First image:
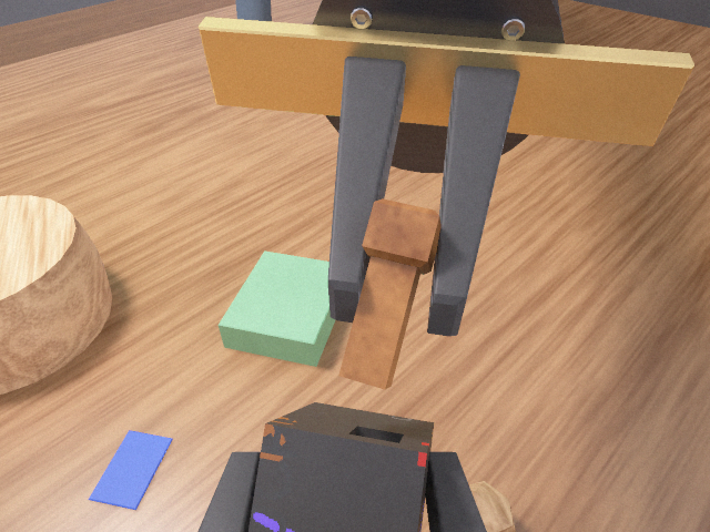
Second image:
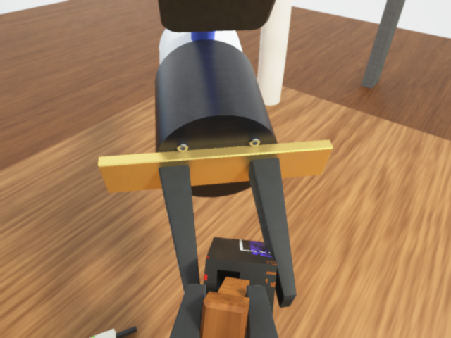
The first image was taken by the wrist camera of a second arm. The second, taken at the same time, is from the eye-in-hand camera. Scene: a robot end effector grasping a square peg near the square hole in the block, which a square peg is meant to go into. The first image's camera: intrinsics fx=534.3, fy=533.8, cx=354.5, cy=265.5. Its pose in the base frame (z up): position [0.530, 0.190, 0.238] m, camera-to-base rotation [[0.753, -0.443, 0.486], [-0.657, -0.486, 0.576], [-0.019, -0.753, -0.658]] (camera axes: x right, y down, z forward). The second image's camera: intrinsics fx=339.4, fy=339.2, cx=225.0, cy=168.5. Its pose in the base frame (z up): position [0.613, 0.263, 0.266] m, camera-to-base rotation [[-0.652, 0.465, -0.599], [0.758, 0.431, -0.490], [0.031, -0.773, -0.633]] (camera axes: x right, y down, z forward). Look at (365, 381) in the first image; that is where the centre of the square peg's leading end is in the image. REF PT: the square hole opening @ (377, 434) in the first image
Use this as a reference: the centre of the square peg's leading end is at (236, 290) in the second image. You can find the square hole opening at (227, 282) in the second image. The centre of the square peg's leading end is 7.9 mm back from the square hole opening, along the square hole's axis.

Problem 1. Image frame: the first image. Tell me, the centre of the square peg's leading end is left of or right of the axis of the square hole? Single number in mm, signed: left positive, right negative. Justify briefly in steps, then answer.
Leading end at (365, 381), square hole at (377, 434)
Gap along the axis ≈ 7.9 mm
Pushed straight in, it lands at (358, 430)
Its miss has a component of 18.5 px left
Scale that way ≈ 6.3 px/mm
Offset = 18.5 / 6.3 = 2.9 mm
Answer: 2.9

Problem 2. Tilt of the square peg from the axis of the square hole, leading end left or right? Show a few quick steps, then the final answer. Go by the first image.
Leading end at (365, 381)
20 mm back along its center line: (397, 262)
If it were straight, that would be at (382, 259)
The difference has a component of 15.3 px right
At about 6.07 px/mm, that's 15.3 / 6.07 = 2.5 mm
Its tail end leans asin(2.5 / 20) = 7° that way, so its leading end points left
Answer: left

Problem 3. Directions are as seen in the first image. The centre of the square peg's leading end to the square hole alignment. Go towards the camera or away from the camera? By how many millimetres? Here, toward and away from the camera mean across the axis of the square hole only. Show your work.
The first image: leading end at (365, 381), square hole at (377, 434)
The second image: leading end at (236, 290), square hole at (227, 282)
Let g be the gap along the axis, d the offset away from the first image's camera, and s the offset to the right in the first image
s ≈ -2.9 mm
In the first image it looks 7.8 mm out along the axis: 0.98 g + 0.18 d = 7.8
In the second image it looks 2.3 mm out along the axis: 0.28 g + 0.96 d + 0.1 s = 2.3
Solving: g = 7.9 mm, d = 0.4 mm
Answer: 0.4 mm towards

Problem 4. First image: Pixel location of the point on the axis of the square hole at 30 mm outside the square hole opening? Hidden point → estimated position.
(401, 248)

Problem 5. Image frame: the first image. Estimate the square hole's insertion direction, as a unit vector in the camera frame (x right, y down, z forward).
[-0.14, 0.98, -0.11]

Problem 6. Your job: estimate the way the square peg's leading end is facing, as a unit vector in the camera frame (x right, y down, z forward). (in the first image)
[-0.26, 0.96, -0.09]

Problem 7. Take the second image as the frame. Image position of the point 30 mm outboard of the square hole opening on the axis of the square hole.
(225, 317)

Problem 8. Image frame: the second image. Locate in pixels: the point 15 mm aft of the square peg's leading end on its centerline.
(230, 307)

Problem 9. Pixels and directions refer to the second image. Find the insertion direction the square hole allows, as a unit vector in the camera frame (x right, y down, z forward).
[0.03, 0.04, 1.00]

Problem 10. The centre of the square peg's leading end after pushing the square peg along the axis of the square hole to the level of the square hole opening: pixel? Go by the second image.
(236, 283)
